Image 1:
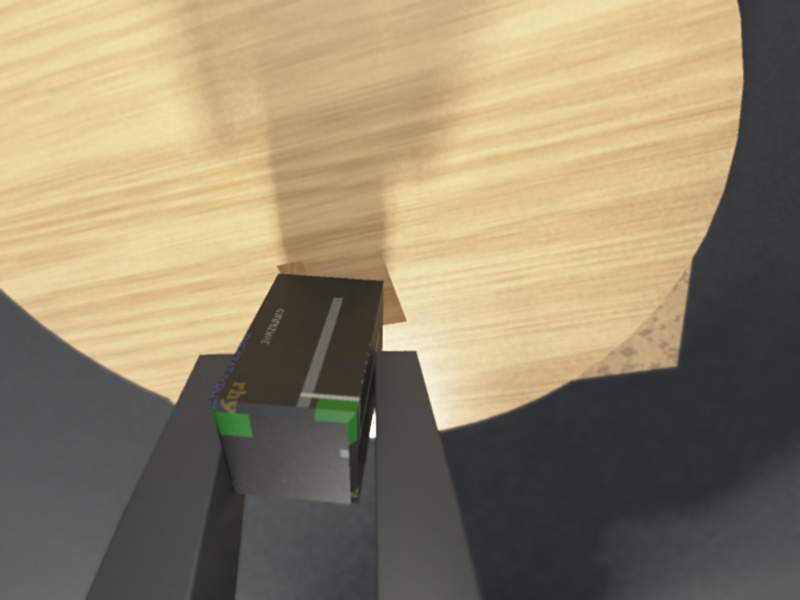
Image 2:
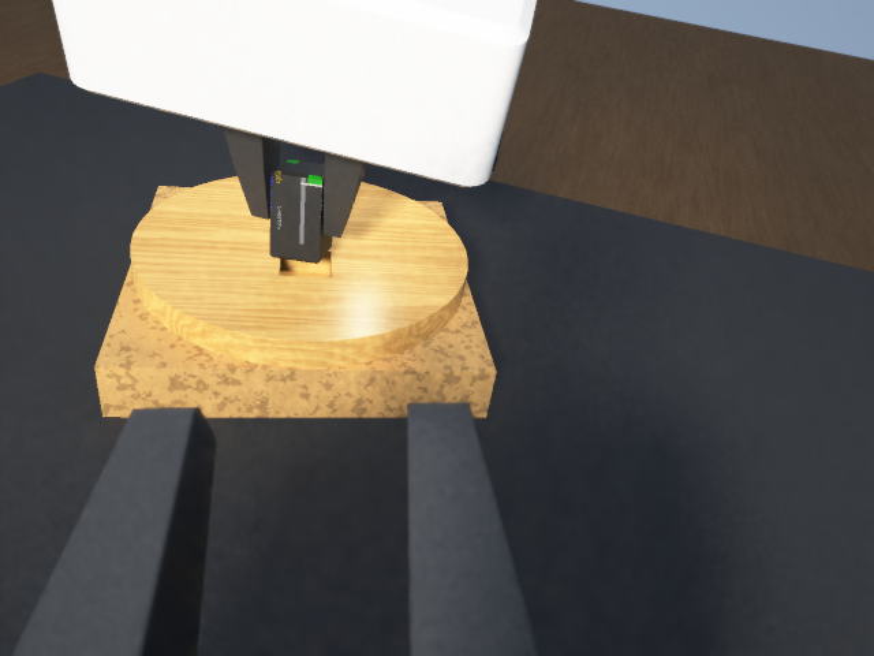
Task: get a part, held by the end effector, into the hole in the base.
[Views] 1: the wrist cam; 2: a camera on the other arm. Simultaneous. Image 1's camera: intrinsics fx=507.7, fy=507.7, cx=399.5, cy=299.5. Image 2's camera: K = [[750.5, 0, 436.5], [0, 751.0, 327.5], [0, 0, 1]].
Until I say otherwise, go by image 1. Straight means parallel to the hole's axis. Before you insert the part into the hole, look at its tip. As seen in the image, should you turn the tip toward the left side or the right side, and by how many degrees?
The left side, 4 degrees
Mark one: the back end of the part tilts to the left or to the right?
left
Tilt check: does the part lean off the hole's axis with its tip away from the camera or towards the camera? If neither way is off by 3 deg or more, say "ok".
Away
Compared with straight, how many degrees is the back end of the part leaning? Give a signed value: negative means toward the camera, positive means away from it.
-8°
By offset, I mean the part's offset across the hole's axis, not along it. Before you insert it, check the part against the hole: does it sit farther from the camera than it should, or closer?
Farther
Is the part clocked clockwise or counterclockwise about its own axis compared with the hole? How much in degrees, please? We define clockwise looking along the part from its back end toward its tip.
17 deg clockwise
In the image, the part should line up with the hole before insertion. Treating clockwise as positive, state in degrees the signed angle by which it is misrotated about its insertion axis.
+17°
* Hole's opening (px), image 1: (344, 294)
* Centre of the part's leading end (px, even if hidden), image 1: (334, 316)
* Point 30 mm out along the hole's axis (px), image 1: (319, 440)
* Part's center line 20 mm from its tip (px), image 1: (307, 397)
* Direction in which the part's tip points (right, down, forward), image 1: [0.08, -0.56, 0.82]
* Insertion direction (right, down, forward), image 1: [0.04, -0.69, 0.73]
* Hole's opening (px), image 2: (306, 262)
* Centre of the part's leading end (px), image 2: (301, 253)
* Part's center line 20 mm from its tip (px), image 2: (303, 199)
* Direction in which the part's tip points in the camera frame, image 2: [-0.11, 0.90, 0.43]
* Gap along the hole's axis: 4.5 mm
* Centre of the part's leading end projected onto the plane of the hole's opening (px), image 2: (301, 263)
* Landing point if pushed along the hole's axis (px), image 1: (337, 299)
